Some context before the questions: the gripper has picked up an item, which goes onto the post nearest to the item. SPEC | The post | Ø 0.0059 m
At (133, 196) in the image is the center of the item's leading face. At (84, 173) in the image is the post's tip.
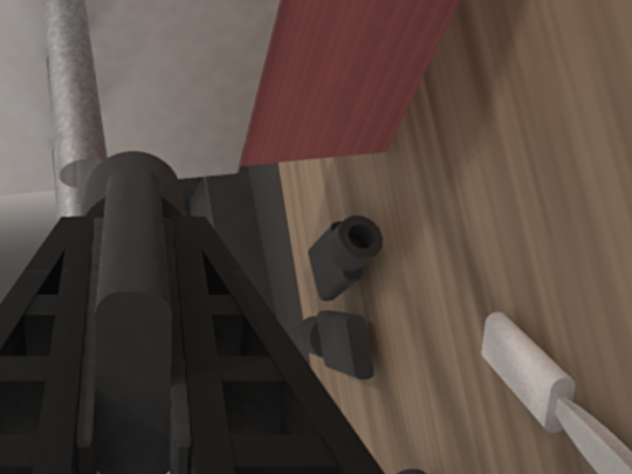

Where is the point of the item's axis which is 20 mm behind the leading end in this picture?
(133, 286)

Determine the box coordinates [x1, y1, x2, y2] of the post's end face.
[59, 158, 109, 188]

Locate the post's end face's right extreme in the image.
(109, 170)

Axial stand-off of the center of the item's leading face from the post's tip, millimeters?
3.6 mm

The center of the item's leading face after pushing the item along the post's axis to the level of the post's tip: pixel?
(129, 169)

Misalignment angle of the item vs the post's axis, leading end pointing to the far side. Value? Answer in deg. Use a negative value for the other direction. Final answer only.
34.6

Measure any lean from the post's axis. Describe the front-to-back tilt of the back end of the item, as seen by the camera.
Leaning toward the camera

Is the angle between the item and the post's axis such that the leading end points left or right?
Right

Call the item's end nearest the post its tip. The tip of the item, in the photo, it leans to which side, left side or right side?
right

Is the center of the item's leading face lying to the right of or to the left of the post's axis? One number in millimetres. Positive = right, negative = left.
5.3

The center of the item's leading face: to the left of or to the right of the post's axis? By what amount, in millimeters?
5.3 mm right

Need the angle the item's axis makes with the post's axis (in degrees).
34.9
